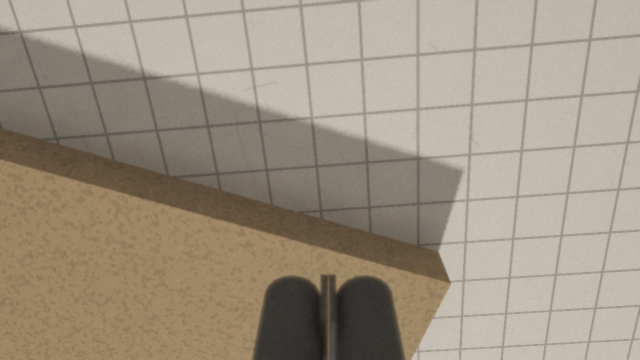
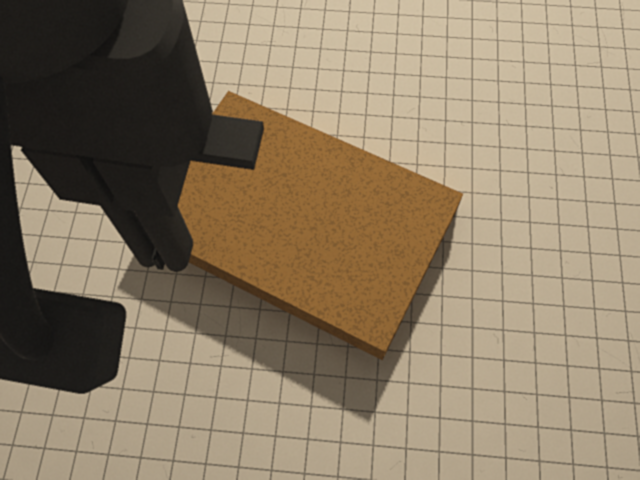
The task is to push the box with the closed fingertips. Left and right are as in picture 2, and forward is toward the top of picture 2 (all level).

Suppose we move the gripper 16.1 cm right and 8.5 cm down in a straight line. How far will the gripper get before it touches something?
About 12.8 cm
